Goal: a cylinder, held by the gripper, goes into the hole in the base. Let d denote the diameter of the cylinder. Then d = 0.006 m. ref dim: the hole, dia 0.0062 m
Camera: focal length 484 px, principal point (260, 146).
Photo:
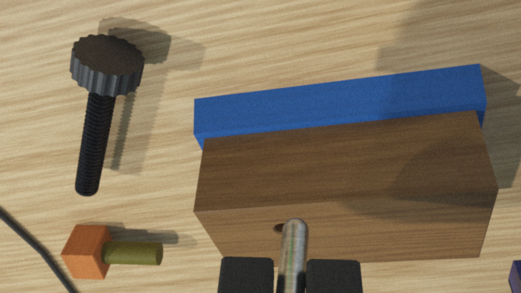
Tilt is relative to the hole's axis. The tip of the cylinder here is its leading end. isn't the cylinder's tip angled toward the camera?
no
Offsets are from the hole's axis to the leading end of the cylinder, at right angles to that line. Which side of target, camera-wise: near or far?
Near.
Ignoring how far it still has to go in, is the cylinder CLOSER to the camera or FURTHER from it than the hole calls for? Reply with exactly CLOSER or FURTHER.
CLOSER
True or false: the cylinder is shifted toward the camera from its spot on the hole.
True
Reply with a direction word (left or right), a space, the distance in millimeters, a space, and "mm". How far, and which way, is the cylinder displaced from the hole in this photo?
right 2.7 mm
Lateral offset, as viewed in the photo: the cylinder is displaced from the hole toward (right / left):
Right
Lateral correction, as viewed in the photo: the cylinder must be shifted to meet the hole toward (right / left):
Left
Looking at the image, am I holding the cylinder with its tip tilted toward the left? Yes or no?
No
